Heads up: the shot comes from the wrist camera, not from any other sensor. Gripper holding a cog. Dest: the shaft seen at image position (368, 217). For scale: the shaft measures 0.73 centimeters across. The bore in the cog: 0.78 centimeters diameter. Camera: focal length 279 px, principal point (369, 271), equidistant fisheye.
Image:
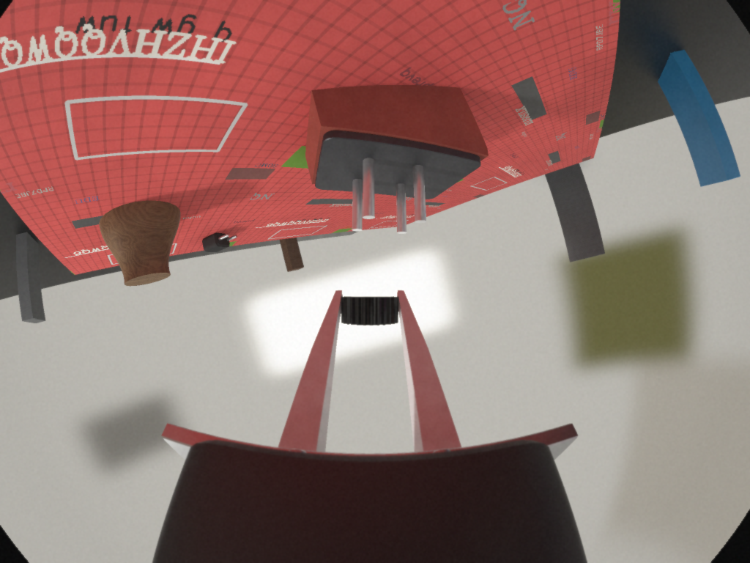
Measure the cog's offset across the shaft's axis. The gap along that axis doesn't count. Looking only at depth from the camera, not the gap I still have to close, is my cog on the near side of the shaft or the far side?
It's on the near side.
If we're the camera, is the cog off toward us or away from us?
toward us
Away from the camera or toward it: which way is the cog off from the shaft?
toward
